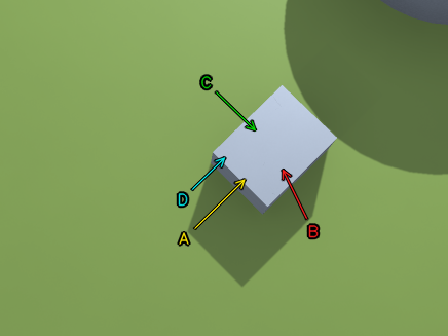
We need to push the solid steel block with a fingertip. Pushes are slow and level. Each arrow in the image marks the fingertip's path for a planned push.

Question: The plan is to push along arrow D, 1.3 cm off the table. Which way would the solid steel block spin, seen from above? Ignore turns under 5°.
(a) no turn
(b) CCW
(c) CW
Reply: c
